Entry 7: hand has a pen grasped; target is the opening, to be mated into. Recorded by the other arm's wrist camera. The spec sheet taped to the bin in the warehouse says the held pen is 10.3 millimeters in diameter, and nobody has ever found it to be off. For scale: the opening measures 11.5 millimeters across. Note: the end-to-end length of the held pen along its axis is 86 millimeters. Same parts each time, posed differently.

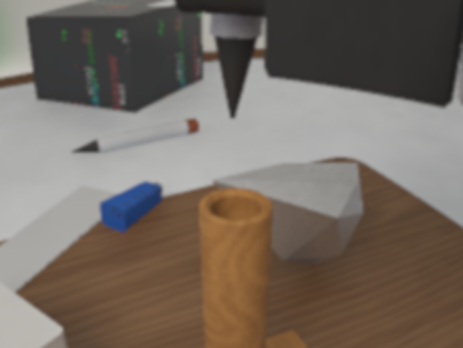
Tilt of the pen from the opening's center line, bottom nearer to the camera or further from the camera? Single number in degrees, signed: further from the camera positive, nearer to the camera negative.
-4

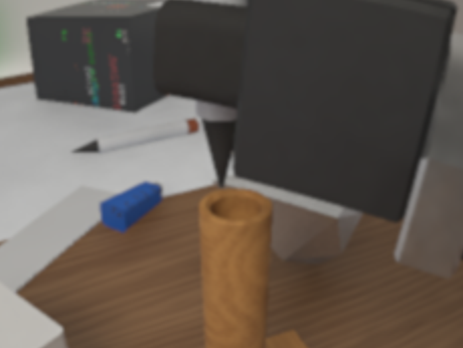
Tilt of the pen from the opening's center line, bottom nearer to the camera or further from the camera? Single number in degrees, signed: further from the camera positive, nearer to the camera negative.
0

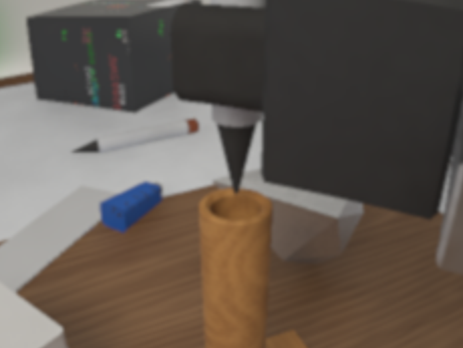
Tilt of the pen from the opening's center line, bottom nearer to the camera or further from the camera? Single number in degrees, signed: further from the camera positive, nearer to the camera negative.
0

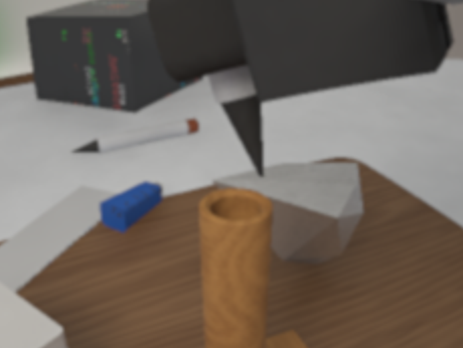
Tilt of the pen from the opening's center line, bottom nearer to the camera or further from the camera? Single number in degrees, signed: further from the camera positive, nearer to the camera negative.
-13

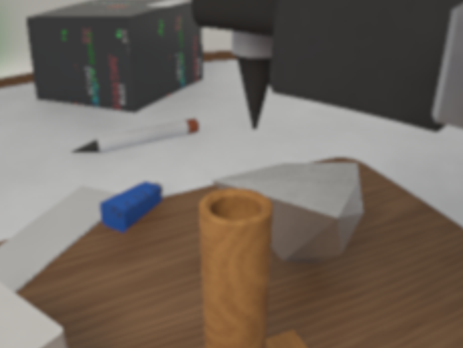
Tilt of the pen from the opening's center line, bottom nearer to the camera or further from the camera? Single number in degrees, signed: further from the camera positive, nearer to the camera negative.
0

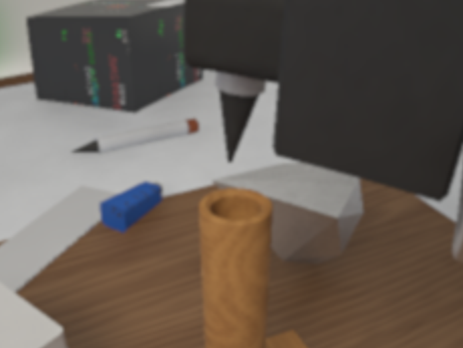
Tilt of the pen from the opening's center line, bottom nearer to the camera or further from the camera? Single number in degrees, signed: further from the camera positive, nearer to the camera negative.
3

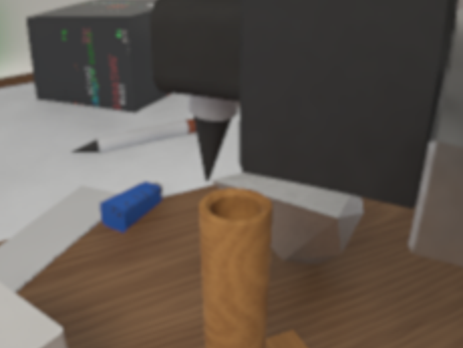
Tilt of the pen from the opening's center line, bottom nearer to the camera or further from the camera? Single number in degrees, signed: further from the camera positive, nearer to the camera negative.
6
